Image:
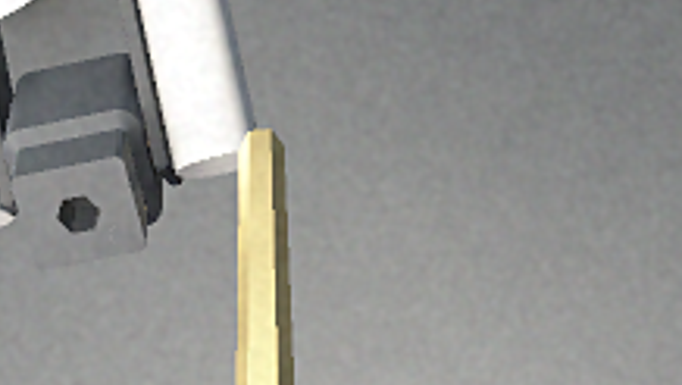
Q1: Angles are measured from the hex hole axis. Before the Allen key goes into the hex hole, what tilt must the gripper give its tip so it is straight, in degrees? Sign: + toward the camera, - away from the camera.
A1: +2.7°
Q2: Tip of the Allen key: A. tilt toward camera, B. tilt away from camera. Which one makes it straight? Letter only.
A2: A
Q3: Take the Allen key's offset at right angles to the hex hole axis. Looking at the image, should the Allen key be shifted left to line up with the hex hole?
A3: Yes
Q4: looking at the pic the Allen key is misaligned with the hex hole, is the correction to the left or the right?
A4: to the left
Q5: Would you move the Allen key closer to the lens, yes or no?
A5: No
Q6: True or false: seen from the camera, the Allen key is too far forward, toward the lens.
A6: True
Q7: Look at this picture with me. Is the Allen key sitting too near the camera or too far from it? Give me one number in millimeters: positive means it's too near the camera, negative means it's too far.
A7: +9 mm
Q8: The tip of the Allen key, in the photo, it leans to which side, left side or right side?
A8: right
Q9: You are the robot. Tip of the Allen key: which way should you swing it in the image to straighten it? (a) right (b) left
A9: b
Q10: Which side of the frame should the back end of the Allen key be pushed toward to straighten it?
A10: Right
